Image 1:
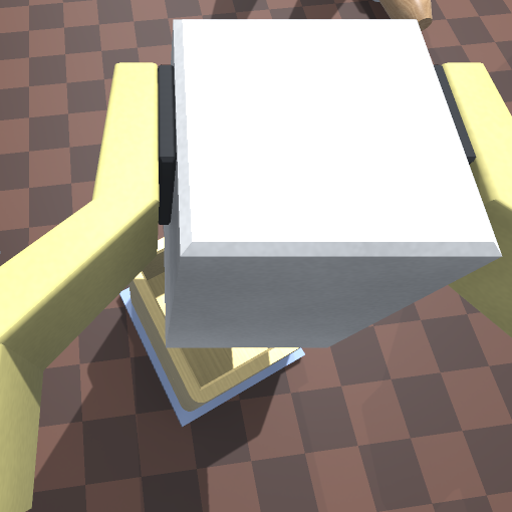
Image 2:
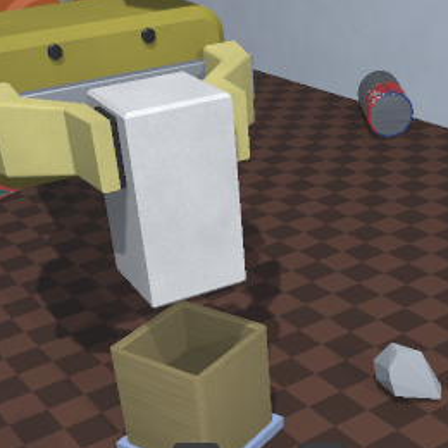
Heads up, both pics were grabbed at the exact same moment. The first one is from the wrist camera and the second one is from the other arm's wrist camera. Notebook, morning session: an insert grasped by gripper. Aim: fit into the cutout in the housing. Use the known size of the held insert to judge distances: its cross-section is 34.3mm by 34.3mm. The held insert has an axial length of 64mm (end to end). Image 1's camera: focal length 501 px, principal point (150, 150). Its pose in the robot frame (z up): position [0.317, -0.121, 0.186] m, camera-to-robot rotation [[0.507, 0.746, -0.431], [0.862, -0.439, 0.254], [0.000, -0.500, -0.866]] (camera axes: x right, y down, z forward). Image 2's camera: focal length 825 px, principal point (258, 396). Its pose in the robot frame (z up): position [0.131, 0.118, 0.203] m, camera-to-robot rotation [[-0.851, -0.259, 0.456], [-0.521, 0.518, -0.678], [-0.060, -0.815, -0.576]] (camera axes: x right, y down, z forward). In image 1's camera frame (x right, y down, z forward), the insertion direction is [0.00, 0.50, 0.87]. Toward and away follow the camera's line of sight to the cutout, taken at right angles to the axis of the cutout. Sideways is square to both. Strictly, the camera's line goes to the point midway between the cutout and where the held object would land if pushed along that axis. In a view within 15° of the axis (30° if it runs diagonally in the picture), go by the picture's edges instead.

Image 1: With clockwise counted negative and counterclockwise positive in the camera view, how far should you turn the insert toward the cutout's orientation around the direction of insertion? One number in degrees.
+27°

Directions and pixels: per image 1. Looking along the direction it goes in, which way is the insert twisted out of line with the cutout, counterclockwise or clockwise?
It's twisted 27° clockwise out of line.

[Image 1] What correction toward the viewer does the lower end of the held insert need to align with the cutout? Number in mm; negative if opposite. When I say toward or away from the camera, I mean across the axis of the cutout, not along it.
-1.3

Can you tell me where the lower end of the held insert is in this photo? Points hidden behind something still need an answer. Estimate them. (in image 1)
(238, 270)

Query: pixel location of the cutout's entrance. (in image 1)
(225, 290)

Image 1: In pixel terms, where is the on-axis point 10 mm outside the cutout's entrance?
(230, 280)

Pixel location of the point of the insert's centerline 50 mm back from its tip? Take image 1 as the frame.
(290, 168)

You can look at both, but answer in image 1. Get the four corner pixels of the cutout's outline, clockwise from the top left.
(138, 262), (245, 210), (317, 320), (201, 387)

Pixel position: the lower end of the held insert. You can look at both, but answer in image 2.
(180, 276)

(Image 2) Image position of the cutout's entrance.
(188, 337)

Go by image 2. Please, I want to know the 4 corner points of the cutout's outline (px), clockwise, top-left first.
(120, 347), (182, 305), (256, 328), (196, 374)

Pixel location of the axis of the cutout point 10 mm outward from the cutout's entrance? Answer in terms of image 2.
(185, 313)

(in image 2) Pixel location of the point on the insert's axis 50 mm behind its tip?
(162, 135)

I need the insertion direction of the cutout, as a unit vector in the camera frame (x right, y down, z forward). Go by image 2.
[0.06, 0.82, 0.58]

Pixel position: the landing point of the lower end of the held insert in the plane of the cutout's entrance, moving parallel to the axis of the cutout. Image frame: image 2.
(187, 335)

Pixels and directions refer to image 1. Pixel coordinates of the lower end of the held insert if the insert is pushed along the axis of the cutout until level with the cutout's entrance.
(225, 296)
